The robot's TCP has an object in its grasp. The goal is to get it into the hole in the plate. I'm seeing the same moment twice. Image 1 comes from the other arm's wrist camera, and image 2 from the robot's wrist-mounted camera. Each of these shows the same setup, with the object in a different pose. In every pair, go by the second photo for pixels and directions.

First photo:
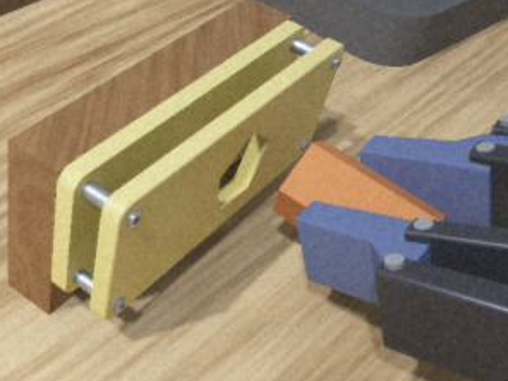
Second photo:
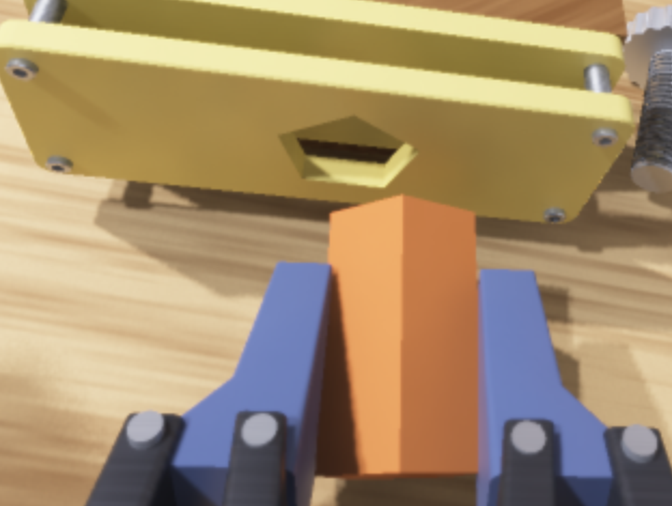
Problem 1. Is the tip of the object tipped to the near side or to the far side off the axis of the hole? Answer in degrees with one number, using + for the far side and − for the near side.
-8
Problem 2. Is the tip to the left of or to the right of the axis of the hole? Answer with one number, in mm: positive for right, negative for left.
11.9
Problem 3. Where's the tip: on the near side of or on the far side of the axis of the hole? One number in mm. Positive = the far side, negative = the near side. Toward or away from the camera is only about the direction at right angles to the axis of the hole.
1.1
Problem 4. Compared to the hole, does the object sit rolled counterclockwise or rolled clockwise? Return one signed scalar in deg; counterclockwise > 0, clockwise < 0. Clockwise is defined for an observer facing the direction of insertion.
8
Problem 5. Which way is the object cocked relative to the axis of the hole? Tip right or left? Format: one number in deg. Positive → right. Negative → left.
-3

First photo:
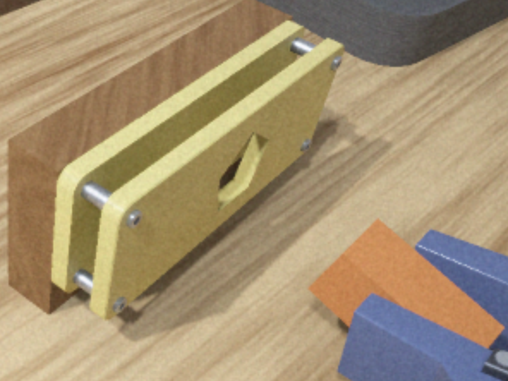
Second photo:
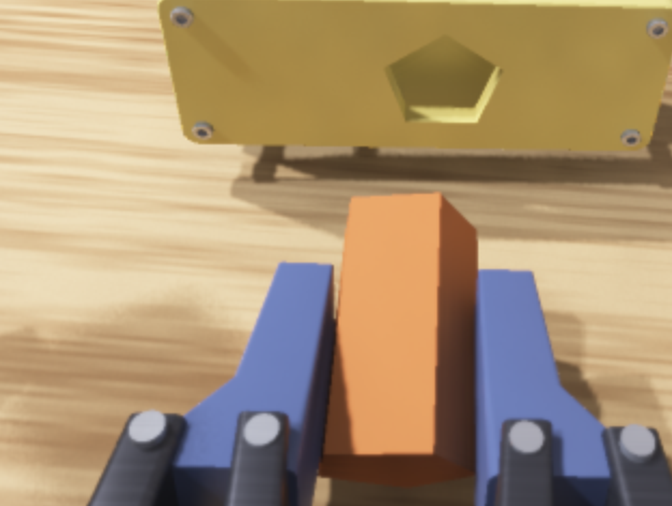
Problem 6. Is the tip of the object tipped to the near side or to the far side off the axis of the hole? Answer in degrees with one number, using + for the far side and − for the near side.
-14
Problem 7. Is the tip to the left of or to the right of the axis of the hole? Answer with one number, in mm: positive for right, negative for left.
-7.5
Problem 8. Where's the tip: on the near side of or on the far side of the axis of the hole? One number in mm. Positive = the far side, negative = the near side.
2.1
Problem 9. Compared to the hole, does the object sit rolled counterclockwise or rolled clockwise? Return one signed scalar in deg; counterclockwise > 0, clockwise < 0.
-26
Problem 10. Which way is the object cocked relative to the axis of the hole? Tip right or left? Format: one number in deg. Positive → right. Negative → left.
2

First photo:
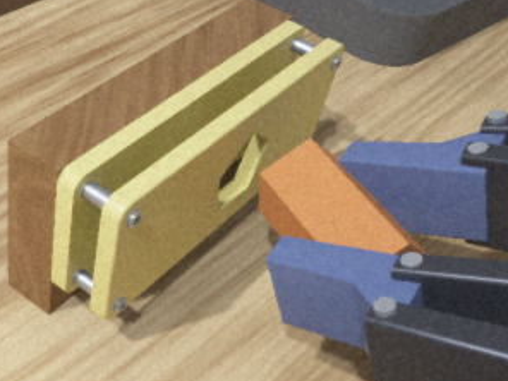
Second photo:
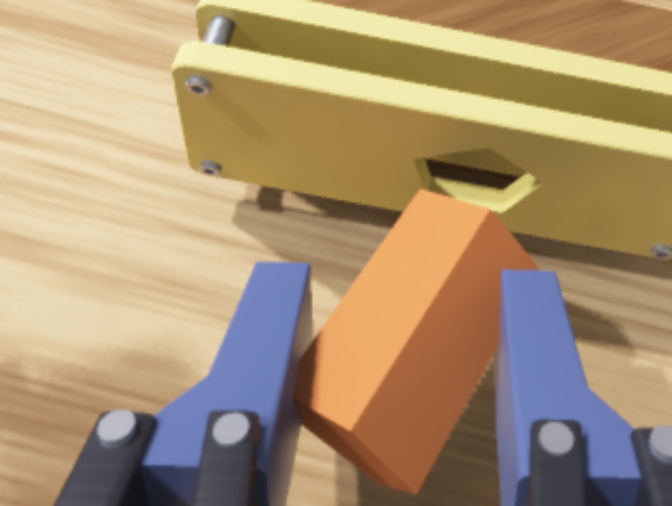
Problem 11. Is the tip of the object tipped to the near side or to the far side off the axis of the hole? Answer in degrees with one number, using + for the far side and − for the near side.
1
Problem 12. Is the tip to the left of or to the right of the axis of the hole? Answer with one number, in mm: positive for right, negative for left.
1.1
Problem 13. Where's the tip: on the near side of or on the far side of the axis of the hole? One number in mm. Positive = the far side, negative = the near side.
-7.6
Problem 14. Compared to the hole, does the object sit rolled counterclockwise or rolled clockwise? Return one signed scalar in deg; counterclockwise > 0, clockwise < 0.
-1
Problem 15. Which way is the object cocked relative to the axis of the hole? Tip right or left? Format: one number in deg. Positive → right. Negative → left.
25

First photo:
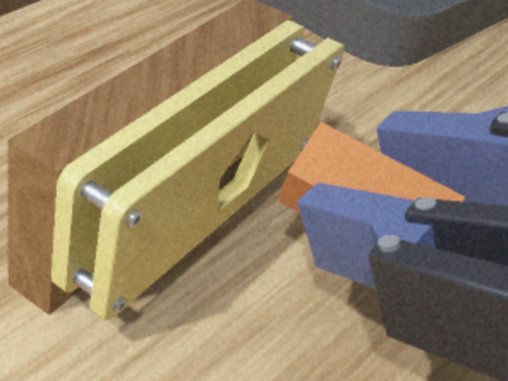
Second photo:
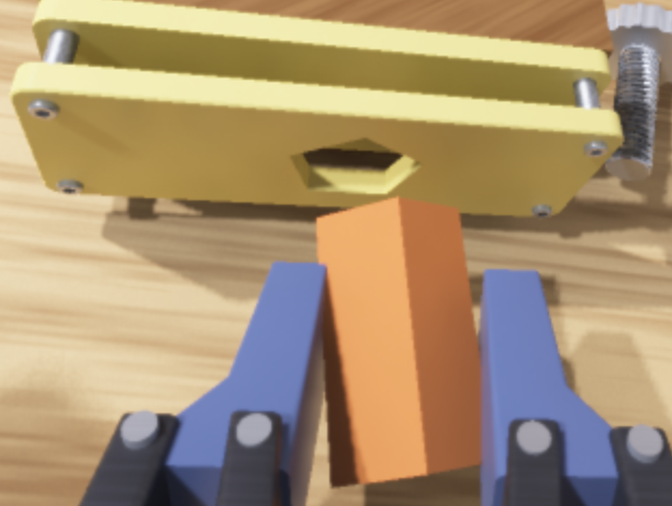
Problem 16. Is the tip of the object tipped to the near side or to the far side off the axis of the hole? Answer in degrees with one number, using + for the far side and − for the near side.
-6
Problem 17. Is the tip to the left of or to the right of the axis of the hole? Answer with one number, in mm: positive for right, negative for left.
6.2
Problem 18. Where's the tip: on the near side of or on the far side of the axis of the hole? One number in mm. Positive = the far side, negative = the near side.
-10.0
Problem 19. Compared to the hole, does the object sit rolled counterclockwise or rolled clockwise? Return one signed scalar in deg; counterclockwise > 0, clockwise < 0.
1
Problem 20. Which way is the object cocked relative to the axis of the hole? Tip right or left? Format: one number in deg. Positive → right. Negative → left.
-6

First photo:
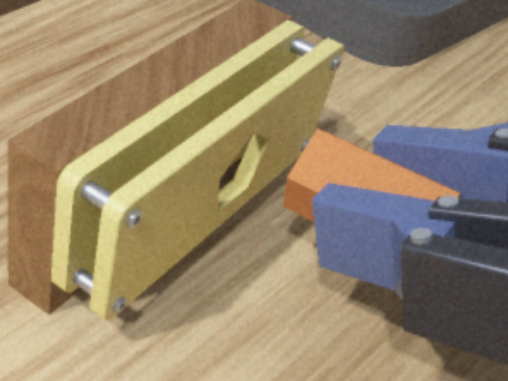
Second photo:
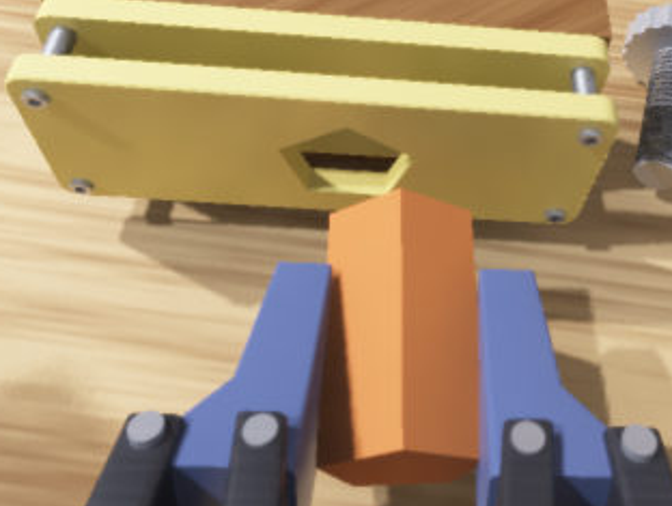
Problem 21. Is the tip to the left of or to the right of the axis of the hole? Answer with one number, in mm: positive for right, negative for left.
11.8
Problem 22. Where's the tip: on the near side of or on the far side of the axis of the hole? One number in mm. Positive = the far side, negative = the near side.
-3.9
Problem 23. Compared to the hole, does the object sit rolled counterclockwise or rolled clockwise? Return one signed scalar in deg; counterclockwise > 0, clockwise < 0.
3
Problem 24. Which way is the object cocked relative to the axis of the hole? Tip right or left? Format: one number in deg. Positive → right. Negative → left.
-4

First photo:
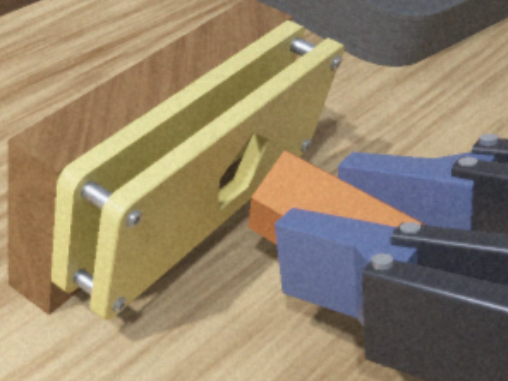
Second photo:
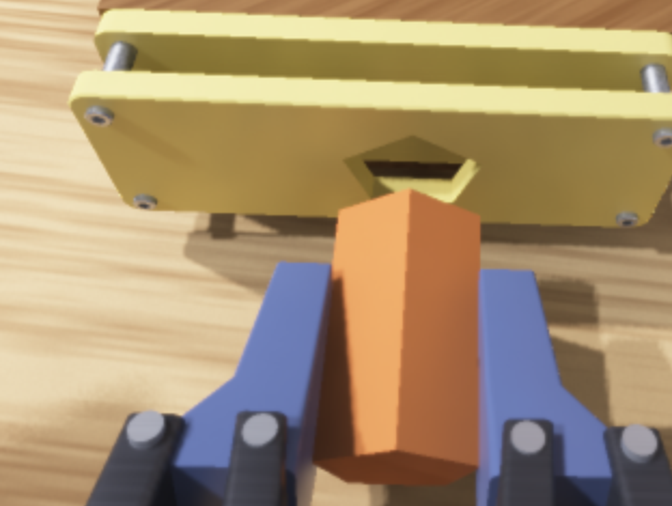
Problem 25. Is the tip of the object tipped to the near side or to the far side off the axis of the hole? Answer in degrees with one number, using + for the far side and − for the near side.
0
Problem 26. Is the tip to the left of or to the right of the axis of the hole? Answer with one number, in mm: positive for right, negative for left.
0.0
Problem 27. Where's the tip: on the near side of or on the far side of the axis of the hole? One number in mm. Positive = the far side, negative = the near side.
0.0
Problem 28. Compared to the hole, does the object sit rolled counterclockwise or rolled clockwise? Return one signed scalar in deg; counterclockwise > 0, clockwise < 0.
0
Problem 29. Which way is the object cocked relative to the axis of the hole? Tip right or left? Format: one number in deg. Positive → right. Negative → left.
0
